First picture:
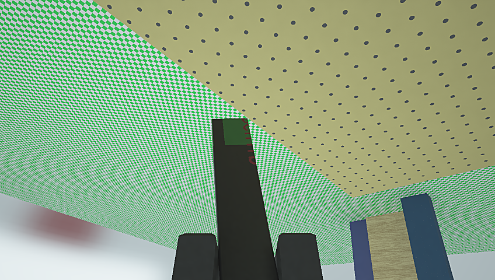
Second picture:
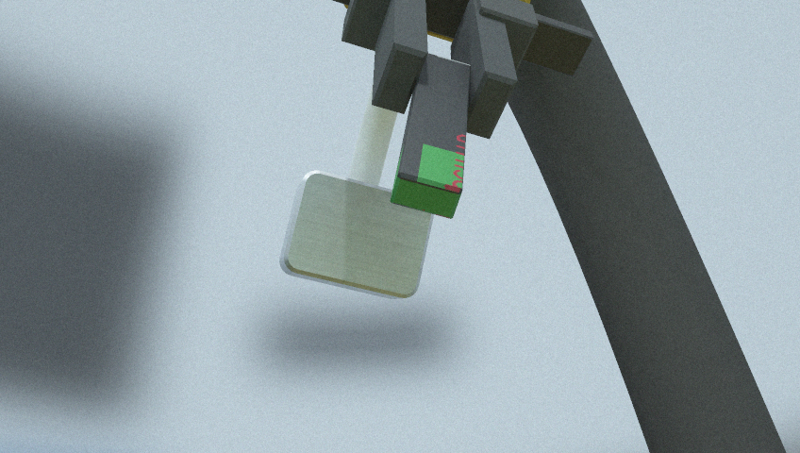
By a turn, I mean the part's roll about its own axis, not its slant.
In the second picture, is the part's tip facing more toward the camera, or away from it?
Toward
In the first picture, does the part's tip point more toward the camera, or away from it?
Away
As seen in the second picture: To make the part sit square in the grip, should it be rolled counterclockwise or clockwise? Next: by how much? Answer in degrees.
4° clockwise
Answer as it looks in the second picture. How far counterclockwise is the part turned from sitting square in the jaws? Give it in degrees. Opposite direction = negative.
+4
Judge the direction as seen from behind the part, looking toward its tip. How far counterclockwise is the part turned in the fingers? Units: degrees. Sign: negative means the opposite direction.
-4
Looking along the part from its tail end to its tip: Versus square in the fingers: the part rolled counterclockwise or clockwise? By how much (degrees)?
4° clockwise
